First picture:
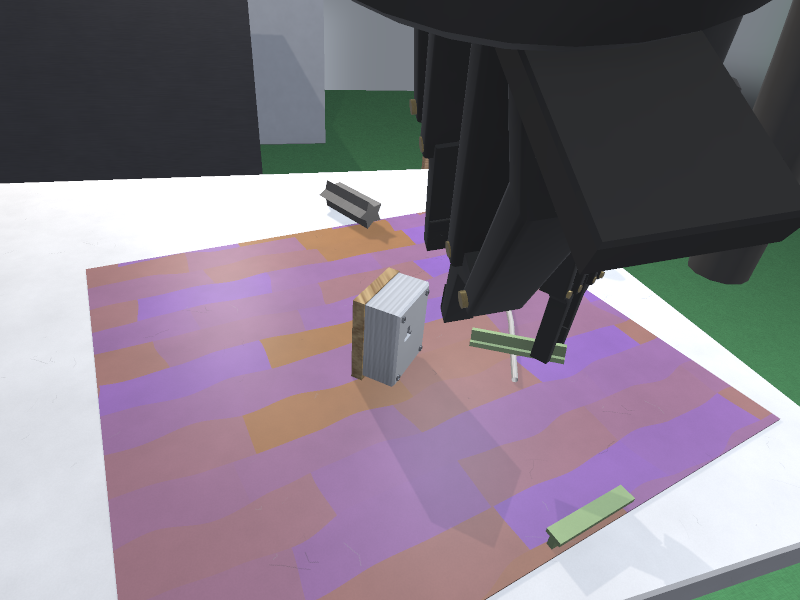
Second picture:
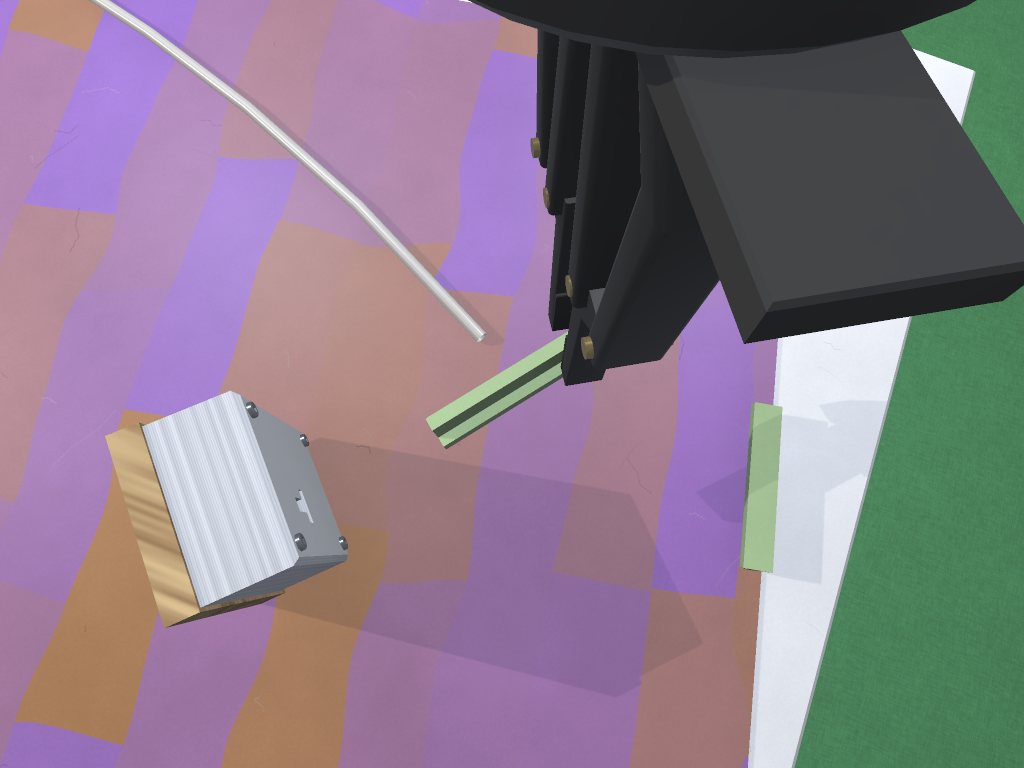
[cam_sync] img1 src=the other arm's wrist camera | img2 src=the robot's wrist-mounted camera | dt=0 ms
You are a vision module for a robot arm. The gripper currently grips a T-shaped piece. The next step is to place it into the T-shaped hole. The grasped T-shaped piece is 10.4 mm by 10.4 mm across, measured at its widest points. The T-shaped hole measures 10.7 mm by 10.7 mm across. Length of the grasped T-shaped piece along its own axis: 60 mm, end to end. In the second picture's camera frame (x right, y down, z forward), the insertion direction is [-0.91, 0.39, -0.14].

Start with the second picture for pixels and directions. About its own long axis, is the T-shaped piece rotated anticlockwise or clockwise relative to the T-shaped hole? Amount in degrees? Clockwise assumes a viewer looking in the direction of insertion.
Clockwise, 10 degrees

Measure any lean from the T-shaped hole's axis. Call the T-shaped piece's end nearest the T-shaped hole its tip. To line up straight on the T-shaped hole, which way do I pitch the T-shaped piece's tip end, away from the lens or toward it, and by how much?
Toward the lens, 4°

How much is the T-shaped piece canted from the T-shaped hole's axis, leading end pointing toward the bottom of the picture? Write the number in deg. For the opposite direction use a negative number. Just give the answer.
8

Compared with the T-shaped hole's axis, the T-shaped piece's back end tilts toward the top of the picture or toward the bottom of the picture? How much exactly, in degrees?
Up, 8 degrees

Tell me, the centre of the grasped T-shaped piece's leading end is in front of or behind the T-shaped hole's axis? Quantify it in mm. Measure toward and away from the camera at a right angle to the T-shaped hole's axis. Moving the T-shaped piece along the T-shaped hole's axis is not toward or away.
In front, 13.0 mm

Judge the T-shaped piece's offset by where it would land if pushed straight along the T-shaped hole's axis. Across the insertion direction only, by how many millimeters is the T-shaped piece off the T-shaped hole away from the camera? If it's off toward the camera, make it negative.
-13.0 mm
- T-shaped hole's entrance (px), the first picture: (408, 332)
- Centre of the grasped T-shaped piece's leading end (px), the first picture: (471, 335)
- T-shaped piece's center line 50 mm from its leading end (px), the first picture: (549, 350)
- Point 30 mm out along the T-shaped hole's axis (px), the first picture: (447, 346)
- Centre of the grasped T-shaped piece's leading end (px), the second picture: (433, 430)
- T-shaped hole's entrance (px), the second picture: (302, 505)
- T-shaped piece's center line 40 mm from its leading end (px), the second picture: (552, 357)
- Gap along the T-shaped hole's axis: 43.9 mm
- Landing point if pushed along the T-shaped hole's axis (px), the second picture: (285, 494)
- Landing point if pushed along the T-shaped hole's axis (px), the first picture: (411, 314)
